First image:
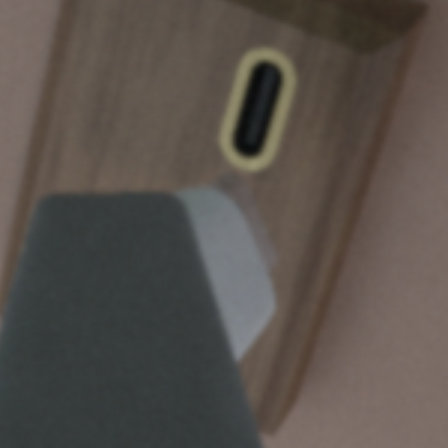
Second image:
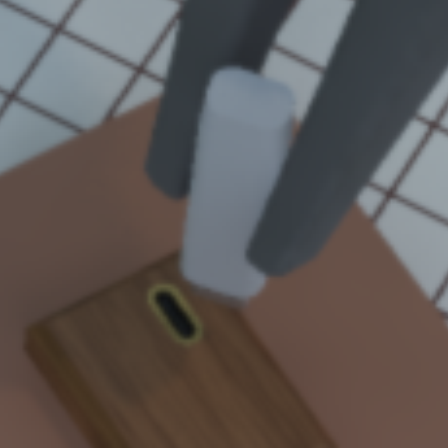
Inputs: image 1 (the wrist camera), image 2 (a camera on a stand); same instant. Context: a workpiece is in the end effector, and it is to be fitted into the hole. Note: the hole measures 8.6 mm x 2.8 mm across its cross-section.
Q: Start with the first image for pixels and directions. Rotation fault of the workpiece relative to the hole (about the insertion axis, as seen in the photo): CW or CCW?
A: CCW
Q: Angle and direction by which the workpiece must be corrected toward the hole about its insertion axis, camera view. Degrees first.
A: 39° clockwise
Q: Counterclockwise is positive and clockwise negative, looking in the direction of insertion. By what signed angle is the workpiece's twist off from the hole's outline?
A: +39°
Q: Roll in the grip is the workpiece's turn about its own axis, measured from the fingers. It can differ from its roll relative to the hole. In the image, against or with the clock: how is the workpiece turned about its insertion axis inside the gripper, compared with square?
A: against the clock
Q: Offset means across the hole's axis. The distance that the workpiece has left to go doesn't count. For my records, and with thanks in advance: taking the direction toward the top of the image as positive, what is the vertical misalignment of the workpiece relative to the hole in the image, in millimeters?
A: -5 mm
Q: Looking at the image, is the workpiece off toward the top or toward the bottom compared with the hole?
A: It's off toward the bottom of the image.
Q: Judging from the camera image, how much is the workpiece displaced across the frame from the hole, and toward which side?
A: 2 mm toward the right
